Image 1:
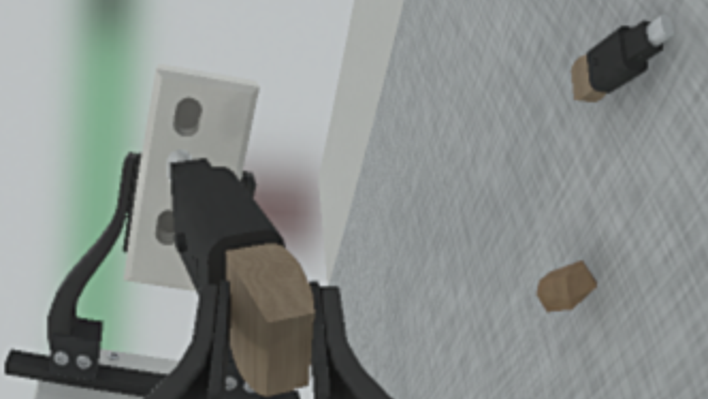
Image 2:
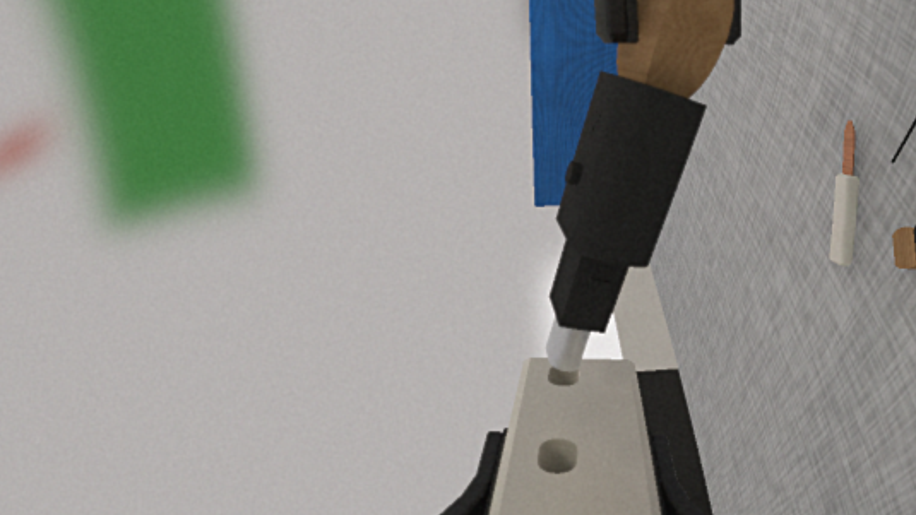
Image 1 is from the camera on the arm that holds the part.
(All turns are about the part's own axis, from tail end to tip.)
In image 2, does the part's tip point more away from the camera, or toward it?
away
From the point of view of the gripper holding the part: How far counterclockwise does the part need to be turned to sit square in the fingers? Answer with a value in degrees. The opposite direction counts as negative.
1
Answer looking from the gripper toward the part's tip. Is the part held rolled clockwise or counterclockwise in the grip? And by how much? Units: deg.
clockwise, 1°
